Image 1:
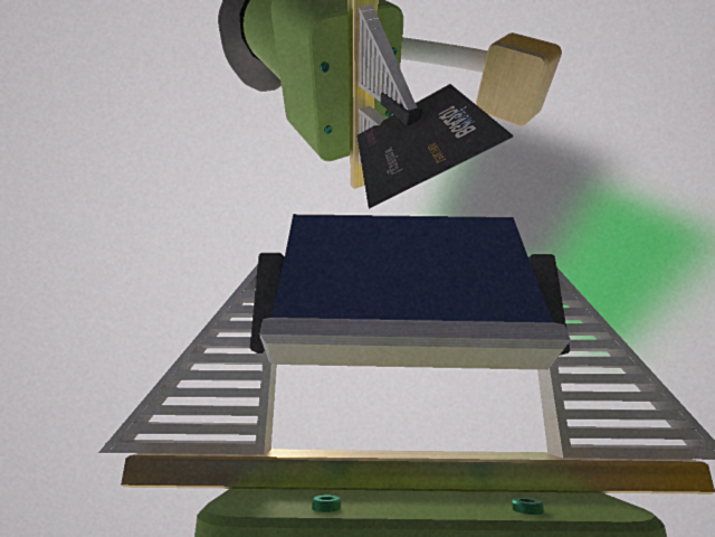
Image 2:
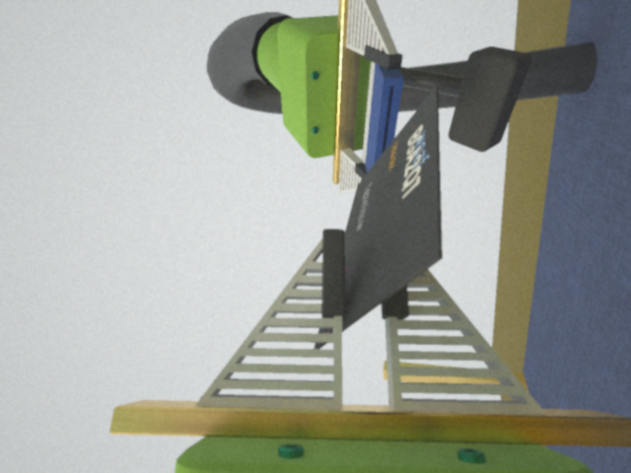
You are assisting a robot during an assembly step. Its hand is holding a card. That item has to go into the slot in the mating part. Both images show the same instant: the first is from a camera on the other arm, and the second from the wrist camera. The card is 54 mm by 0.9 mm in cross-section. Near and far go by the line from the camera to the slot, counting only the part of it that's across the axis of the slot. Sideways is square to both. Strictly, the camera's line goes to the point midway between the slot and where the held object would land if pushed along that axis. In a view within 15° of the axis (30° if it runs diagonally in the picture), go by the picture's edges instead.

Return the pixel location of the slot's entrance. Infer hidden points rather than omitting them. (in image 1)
(401, 227)

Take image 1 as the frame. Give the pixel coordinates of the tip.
(437, 174)

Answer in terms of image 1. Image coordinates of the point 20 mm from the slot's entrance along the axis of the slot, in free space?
(398, 185)

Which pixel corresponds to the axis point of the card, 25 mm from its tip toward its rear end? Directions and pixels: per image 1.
(424, 149)

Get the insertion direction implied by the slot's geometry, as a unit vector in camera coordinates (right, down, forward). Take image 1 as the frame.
[-0.02, 0.74, -0.67]

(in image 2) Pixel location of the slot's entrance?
(385, 142)

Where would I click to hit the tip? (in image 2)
(392, 142)

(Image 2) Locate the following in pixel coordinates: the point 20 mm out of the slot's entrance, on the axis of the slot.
(390, 161)

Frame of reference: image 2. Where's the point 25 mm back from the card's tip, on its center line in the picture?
(386, 175)

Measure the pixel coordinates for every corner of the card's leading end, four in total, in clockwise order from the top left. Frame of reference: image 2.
(433, 88), (435, 89), (360, 183), (358, 182)

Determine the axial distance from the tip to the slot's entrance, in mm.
31

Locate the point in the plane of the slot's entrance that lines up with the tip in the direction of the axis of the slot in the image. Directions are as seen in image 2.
(383, 114)

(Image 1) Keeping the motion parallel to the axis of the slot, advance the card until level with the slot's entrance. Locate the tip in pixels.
(449, 235)

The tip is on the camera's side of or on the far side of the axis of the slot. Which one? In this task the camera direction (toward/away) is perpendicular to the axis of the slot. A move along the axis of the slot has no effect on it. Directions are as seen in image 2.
camera's side

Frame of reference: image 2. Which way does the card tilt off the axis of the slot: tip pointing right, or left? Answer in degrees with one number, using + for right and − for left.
13

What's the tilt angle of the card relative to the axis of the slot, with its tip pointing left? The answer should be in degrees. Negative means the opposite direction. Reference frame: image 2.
-13

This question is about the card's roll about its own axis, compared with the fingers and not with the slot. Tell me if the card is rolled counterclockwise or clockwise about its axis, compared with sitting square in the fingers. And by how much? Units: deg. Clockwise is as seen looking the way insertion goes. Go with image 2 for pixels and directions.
27° clockwise

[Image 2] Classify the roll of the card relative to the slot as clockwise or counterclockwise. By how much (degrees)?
28° clockwise

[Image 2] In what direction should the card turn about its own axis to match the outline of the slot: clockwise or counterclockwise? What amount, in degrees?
28° counterclockwise

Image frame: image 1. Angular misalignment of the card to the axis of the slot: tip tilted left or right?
right

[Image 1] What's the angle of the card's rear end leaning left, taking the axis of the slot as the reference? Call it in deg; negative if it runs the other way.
7

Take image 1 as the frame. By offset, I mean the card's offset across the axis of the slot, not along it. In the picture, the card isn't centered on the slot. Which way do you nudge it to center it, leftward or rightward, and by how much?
Leftward, 13 mm
